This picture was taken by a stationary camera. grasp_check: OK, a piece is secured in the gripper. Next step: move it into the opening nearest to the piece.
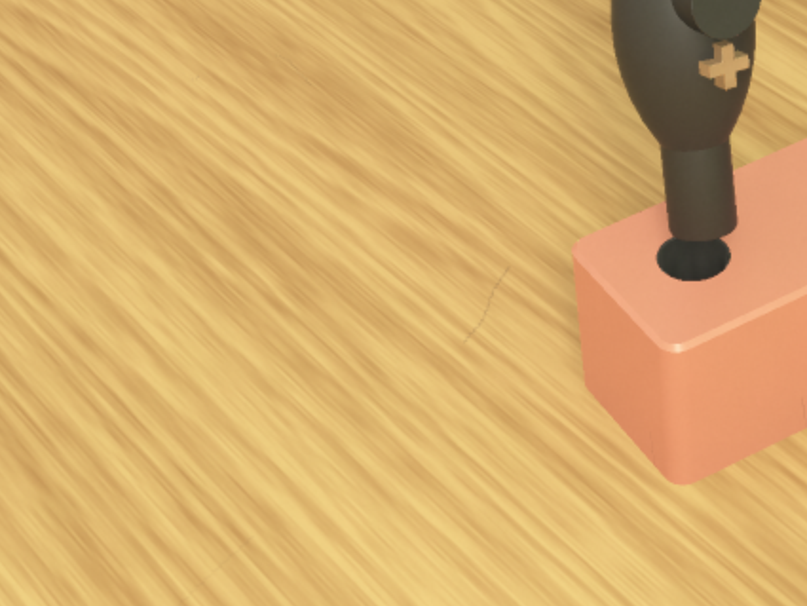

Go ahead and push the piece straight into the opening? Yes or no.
No. Tilt the piece's rear end 3° right and 18° closer to the camera, pivoting on its tip. Move the piece 1.5 mm left and 1.3 mm closer to the camera. Then guide it straight in.
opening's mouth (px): (693, 256)
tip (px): (703, 228)
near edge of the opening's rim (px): (694, 279)
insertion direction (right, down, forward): [0.11, 0.72, 0.68]
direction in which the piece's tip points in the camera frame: [0.14, 0.90, 0.42]
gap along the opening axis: 3.6 mm
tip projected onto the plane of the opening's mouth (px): (704, 249)
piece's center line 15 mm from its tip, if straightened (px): (699, 138)
